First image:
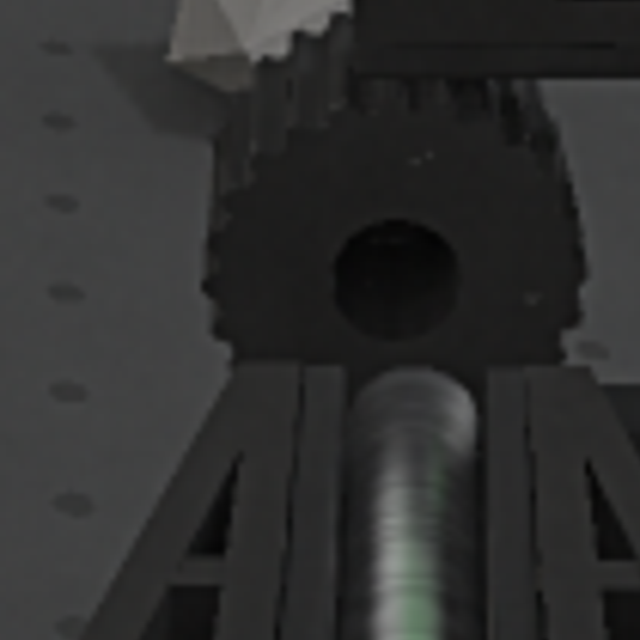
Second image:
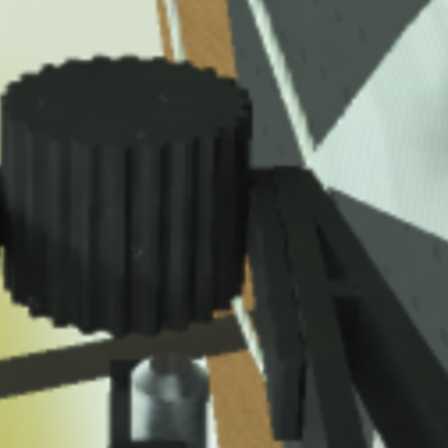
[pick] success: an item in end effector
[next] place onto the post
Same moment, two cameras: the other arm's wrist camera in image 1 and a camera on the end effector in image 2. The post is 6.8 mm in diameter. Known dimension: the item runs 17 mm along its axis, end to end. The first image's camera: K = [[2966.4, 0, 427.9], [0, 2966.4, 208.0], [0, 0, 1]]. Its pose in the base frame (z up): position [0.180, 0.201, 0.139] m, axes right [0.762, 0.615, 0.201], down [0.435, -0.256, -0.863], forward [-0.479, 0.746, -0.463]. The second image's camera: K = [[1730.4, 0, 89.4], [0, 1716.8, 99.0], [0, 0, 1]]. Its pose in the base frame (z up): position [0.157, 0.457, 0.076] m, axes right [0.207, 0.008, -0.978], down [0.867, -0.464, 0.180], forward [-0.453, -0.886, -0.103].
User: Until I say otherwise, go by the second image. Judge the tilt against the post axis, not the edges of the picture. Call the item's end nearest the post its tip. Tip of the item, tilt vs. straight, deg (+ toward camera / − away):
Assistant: 2°
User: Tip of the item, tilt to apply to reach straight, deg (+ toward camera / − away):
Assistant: -2°
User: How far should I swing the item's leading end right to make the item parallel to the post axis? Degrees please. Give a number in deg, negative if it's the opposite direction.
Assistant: 0
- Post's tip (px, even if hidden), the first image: [412, 415]
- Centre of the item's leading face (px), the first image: [396, 281]
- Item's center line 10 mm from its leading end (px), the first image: [391, 214]
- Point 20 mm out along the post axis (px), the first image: [414, 268]
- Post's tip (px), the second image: [170, 364]
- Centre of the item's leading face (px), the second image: [123, 277]
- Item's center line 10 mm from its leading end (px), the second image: [124, 172]
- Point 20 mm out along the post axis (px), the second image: [174, 160]
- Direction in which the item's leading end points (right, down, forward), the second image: [0.00, 0.93, 0.38]
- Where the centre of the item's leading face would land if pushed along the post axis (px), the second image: [123, 357]
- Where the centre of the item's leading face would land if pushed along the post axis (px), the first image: [394, 342]
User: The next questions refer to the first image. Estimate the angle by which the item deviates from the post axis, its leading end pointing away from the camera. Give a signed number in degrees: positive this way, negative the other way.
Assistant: 0
